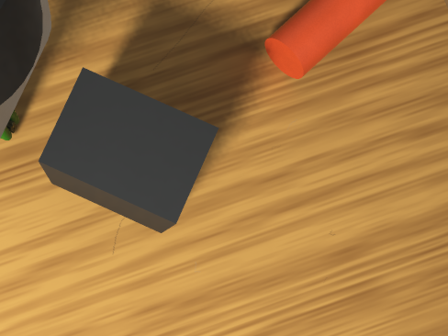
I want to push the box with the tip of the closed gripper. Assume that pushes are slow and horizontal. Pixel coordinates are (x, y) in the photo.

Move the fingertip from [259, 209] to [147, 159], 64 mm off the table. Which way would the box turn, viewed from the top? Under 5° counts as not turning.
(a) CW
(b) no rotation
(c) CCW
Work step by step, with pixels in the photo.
In the photo, it goes mostly left.
The center of mass is at [126, 158]. Projected to the push's height, it's at [127, 151].
The push's line passes through the center of mass.
Pushing left, through the center of mass, slides it with almost no turn.
Answer: b
